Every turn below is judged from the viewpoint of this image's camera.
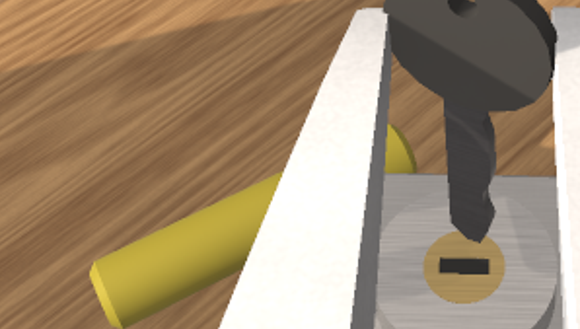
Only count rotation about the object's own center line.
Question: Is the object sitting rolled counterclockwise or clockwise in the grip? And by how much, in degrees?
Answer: clockwise, 21.4 degrees

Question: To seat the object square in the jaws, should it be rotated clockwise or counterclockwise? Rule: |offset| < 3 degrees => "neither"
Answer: counterclockwise
